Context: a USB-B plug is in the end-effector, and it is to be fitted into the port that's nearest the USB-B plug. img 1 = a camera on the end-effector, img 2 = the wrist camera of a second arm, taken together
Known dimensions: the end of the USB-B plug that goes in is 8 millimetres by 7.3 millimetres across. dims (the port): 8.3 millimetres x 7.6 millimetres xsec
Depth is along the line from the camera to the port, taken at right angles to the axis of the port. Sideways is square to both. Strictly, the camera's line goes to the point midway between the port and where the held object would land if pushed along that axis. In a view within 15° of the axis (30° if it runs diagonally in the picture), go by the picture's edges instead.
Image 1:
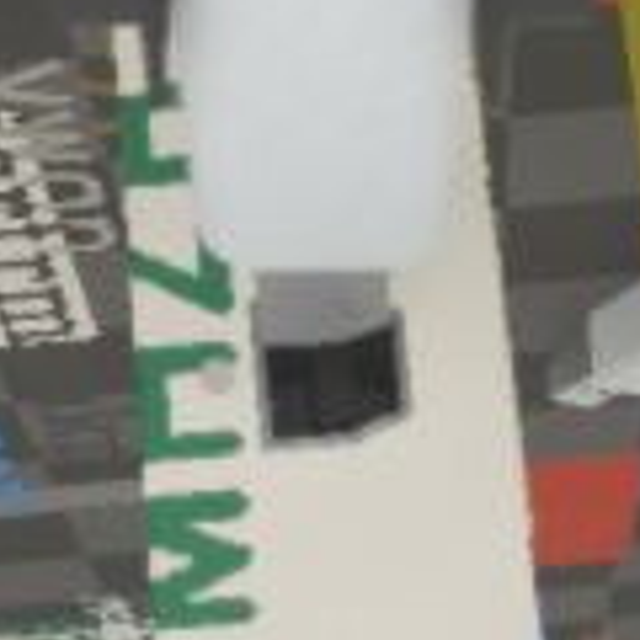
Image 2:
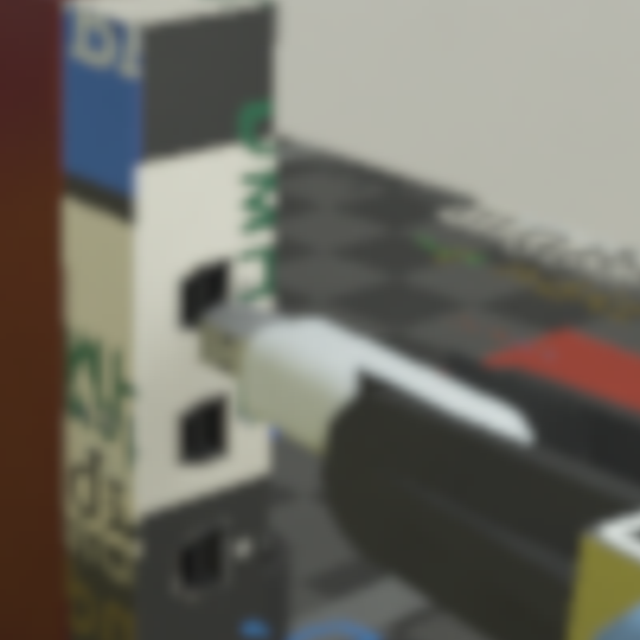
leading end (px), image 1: (323, 280)
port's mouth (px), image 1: (331, 368)
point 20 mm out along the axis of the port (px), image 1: (330, 211)
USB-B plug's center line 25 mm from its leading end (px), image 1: (322, 41)
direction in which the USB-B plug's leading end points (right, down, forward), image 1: [0.00, 0.36, 0.93]
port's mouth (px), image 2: (204, 296)
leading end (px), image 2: (220, 334)
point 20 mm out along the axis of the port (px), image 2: (309, 342)
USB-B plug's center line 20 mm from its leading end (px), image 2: (325, 387)
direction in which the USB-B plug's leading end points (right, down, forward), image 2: [-0.71, -0.28, 0.65]
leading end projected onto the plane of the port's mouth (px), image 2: (204, 327)
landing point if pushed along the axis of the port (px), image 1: (323, 303)
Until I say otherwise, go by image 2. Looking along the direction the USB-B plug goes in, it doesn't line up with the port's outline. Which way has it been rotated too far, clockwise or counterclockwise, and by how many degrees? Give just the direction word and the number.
clockwise 5
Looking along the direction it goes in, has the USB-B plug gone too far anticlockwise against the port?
No
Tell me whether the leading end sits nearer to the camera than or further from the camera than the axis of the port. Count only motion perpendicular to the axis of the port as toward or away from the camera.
further
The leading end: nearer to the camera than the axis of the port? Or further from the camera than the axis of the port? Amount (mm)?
further, 2 mm
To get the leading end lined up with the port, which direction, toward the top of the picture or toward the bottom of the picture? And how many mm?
up, 3 mm
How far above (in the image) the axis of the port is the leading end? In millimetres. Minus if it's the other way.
-3
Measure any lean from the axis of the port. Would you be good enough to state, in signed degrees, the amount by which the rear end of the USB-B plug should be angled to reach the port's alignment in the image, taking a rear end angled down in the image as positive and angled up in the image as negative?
-2°
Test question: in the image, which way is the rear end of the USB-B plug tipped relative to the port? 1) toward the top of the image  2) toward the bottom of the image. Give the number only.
2
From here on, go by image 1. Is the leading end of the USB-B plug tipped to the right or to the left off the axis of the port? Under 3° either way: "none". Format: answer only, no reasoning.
none
